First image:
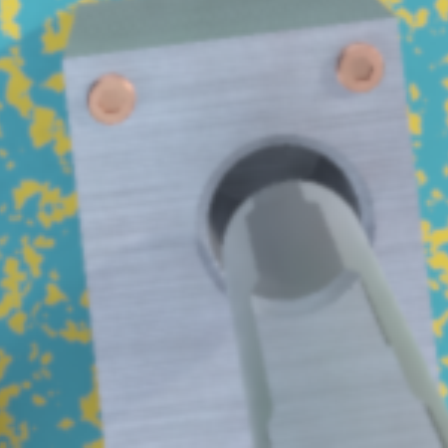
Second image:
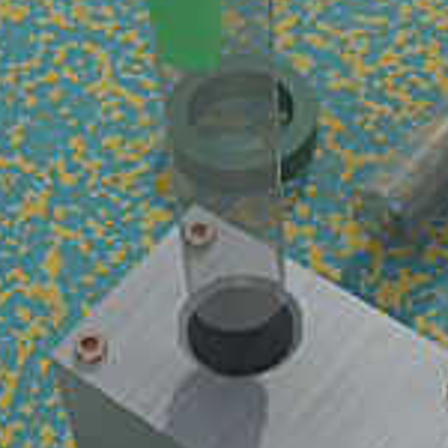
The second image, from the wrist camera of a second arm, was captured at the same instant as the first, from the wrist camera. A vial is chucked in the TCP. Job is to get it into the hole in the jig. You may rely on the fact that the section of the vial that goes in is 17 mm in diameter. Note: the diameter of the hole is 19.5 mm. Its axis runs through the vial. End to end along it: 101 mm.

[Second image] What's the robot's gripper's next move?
It's lined up and straight, so guide it straight in.
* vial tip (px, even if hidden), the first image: (293, 251)
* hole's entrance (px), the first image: (285, 225)
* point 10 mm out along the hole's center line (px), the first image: (293, 250)
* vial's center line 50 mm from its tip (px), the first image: (350, 433)
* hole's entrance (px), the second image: (240, 325)
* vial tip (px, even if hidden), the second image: (237, 293)
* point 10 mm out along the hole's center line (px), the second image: (237, 293)
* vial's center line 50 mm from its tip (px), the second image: (218, 96)
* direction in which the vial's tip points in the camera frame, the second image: [0.12, 0.57, 0.81]
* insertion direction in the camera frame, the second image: [0.12, 0.57, 0.81]
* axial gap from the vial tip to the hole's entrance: 10 mm
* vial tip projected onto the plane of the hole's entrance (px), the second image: (240, 325)
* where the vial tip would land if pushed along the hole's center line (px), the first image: (285, 225)
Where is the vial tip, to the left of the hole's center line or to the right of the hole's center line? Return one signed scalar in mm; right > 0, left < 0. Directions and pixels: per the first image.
0
